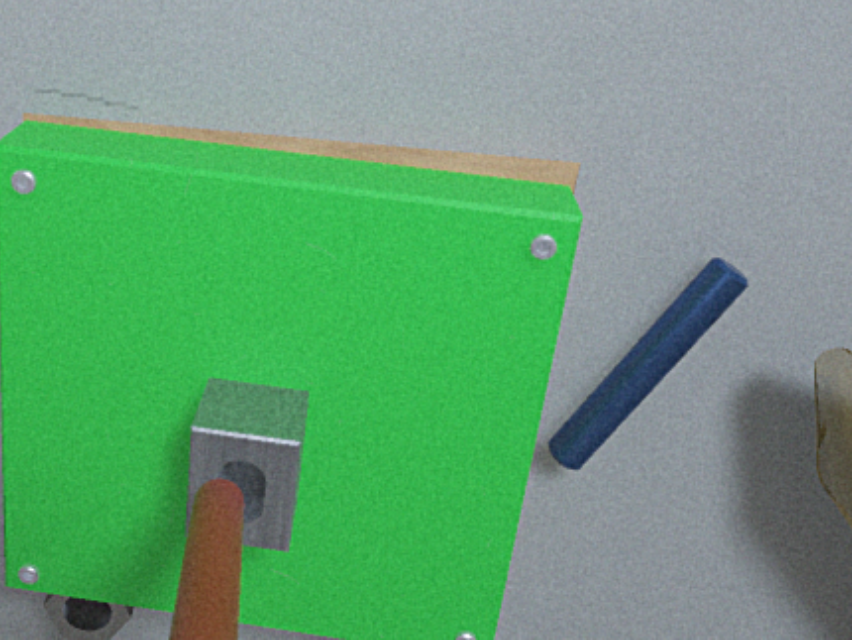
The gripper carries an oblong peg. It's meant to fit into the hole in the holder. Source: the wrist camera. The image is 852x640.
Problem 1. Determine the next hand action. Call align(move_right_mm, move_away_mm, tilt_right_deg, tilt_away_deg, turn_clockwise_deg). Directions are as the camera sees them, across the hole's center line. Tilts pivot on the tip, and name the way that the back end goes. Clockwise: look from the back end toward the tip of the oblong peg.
align(2.5, 1.3, -4, 19, 0)
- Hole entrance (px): (240, 492)
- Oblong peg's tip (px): (217, 517)
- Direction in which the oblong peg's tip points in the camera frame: [-0.04, -0.05, 1.00]
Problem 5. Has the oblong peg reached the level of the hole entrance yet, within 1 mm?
No
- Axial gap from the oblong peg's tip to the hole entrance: 8 mm
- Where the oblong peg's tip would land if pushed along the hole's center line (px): (227, 482)
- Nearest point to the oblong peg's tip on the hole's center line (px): (231, 528)
